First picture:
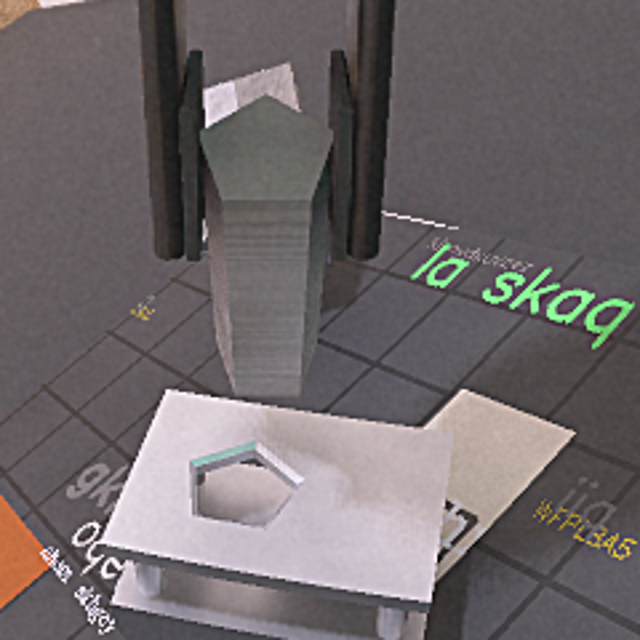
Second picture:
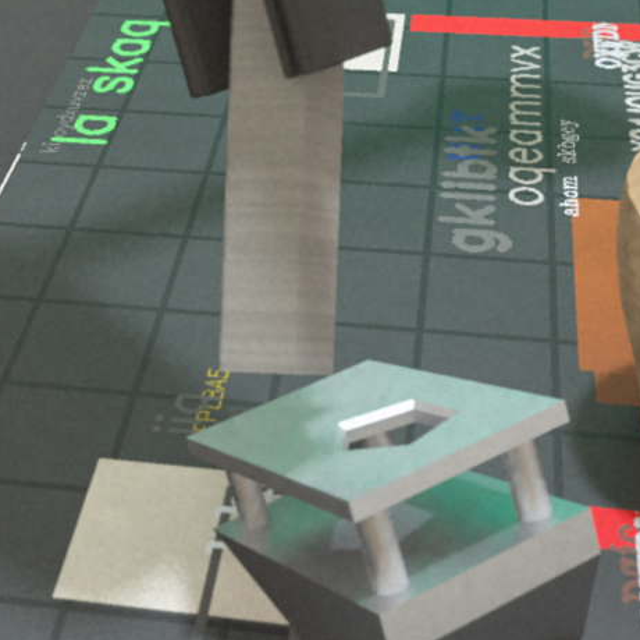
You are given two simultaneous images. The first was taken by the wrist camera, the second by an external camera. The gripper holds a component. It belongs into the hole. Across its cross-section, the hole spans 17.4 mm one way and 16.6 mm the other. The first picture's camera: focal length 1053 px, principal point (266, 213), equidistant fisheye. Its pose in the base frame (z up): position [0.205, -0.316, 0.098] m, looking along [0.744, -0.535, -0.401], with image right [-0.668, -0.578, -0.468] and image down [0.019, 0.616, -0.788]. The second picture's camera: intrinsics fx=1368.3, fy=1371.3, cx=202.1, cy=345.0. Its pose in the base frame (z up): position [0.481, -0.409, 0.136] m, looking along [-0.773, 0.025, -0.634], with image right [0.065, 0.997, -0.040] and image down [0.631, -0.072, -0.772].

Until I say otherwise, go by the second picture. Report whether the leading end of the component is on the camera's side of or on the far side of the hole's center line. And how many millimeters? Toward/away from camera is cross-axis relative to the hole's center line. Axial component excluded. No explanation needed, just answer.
Camera's side, 6.7 mm
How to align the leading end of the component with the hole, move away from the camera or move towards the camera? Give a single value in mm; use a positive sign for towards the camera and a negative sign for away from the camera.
-6.7
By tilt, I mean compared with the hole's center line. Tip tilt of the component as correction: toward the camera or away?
As correction, the tip should be tilted 15° away from the camera.
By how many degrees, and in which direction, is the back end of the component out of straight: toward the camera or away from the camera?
15°, away from the camera
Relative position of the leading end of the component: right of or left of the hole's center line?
Left
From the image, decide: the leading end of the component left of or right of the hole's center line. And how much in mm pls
Left, 14.6 mm
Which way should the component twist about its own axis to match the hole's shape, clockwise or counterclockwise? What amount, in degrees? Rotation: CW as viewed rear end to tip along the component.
Clockwise, 13°
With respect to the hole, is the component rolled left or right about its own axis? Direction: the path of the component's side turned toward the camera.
Right
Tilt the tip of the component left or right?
Right
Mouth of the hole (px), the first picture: (241, 484)
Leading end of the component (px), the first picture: (267, 356)
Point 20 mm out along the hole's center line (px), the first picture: (239, 397)
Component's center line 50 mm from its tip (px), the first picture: (266, 182)
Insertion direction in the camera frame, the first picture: [0.00, 0.83, 0.56]
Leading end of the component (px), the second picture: (270, 372)
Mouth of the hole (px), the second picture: (390, 425)
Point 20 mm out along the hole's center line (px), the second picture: (356, 297)
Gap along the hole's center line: 14.5 mm
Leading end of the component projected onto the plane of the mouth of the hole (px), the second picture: (296, 466)
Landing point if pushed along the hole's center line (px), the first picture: (267, 418)
